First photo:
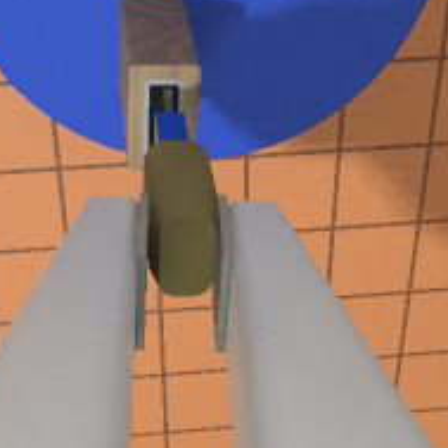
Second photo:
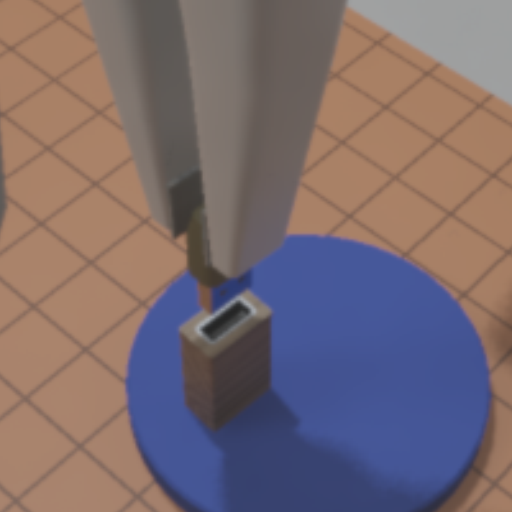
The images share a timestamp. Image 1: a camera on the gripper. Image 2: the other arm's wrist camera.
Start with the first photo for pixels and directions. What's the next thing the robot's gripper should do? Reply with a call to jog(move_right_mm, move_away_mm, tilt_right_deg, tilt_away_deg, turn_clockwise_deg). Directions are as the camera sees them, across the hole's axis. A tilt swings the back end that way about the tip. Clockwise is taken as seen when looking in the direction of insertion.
jog(0.0, 0.0, 0, 0, 0)
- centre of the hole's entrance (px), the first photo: (163, 119)
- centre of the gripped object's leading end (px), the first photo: (167, 147)
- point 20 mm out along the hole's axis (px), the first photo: (173, 183)
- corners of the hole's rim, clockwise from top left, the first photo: (149, 84), (179, 84), (176, 153), (147, 153)
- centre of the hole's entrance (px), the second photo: (225, 320)
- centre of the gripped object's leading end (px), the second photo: (225, 295)
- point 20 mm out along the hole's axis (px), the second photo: (224, 265)
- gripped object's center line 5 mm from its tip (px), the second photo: (225, 281)
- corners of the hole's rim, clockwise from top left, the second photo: (198, 329), (238, 298), (253, 311), (212, 342)
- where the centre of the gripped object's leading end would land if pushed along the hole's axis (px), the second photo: (226, 320)
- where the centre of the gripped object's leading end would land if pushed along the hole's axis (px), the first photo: (163, 119)
